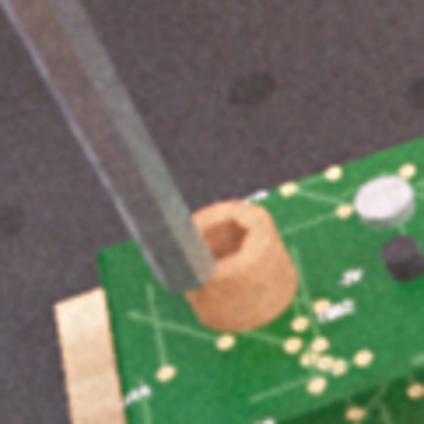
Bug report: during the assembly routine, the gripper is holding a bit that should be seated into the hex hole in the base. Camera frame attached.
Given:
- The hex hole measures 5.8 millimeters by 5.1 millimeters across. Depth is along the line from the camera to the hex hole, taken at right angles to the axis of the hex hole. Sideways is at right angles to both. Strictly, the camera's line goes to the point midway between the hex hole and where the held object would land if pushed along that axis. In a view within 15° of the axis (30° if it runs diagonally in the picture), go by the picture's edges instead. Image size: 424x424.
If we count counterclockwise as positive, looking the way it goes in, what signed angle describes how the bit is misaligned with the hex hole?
-8.0°
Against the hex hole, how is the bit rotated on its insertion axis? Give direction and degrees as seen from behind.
Clockwise 8.0°
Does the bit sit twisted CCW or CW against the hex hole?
It sits twisted 8.0° CW.
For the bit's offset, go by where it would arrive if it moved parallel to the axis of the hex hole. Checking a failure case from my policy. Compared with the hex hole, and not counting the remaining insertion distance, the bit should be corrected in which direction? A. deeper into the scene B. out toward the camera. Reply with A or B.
A
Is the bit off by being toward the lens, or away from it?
Toward the lens, 2.8 mm.
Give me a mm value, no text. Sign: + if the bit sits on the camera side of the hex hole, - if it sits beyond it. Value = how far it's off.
2.8
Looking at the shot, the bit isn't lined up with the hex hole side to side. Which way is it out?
Left
